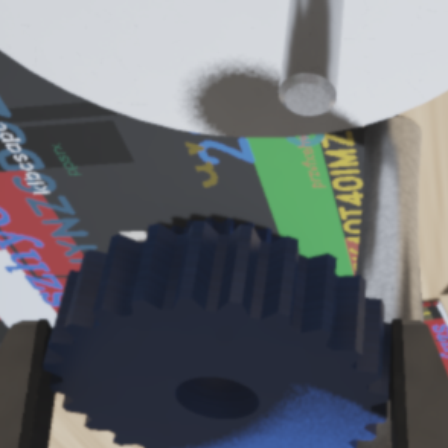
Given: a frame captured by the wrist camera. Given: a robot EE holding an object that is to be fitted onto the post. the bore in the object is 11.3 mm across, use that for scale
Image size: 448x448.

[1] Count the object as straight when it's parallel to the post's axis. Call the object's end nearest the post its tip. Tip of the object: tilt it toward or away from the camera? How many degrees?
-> Toward, 4°
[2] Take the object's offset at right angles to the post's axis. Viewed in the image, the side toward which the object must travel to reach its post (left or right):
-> Right
